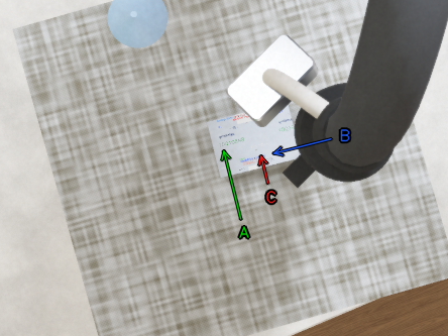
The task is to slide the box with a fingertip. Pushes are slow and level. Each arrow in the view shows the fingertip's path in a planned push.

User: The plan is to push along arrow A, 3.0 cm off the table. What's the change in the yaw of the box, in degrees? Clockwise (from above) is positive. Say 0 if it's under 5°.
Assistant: 32
